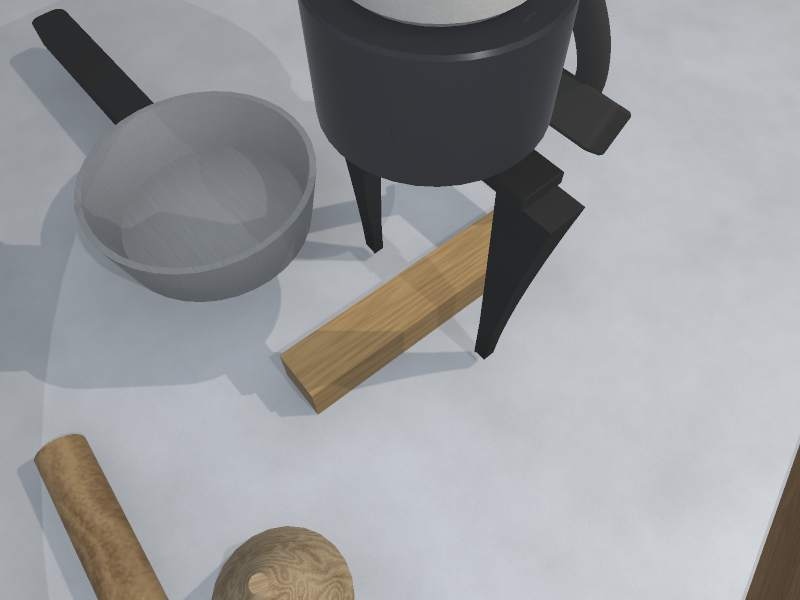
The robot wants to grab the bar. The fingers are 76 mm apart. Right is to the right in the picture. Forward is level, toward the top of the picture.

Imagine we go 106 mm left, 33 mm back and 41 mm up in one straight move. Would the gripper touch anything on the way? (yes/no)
yes
